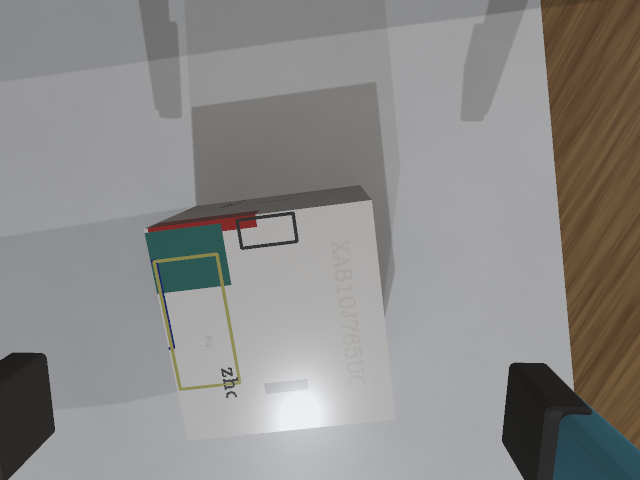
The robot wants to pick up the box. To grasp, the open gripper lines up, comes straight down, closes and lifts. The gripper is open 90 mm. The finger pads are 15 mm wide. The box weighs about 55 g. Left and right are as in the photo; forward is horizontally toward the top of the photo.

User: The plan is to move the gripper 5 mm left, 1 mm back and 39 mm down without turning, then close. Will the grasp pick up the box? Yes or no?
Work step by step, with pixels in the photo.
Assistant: Open fingertips: [116, 323] and [433, 329]
Their height above the table: 54 mm
Way in: clear.
Between the pads: nothing. They close 3 mm short of it.
Answer: No

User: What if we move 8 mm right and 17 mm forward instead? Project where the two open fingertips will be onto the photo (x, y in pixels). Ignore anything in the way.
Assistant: [83, 314] and [554, 323]
